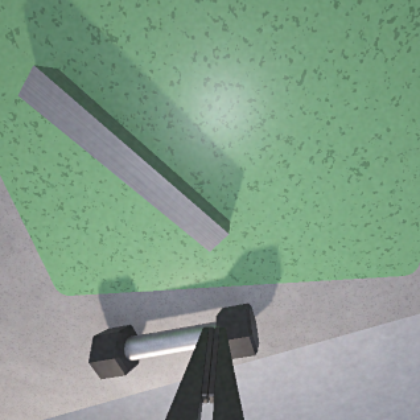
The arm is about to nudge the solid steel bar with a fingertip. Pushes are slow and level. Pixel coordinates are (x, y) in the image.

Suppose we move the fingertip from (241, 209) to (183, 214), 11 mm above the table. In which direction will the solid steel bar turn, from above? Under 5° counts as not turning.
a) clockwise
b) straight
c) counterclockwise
a
